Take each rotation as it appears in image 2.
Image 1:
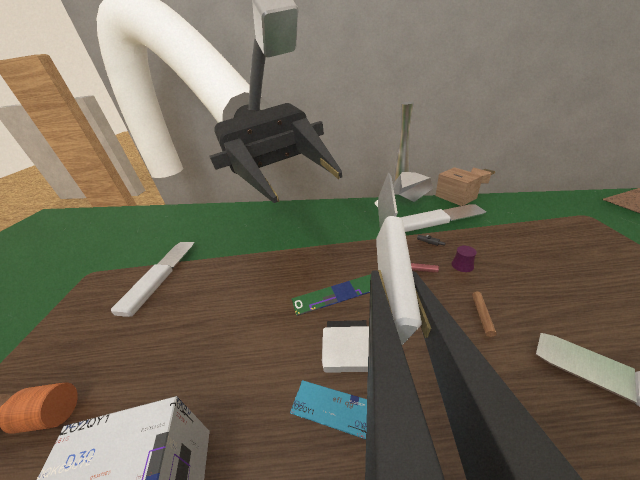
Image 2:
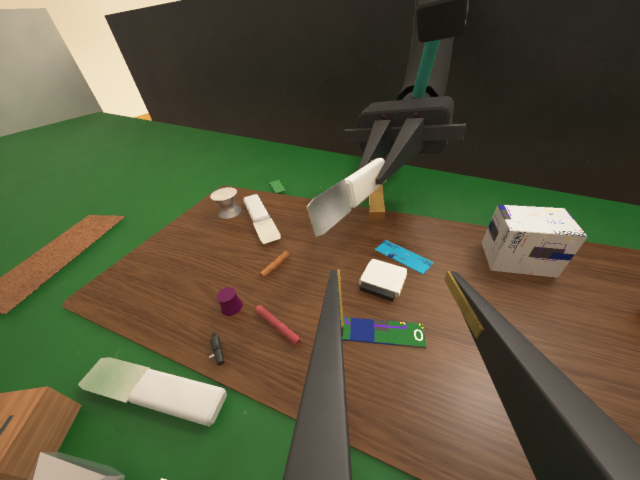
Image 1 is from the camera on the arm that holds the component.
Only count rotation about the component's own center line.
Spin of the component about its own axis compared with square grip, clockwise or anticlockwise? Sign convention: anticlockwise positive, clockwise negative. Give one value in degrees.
9
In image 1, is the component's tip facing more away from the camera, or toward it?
away
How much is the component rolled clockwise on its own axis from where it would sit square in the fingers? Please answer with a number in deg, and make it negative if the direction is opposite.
-9
